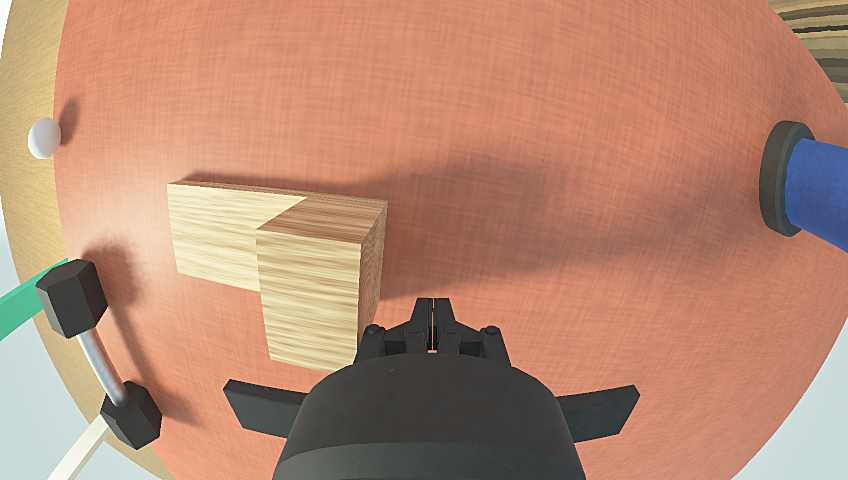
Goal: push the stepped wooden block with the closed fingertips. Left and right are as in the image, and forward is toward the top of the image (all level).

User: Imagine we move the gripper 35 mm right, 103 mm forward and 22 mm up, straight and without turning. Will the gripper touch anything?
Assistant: No

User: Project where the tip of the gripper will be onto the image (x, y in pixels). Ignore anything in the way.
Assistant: [542, 61]
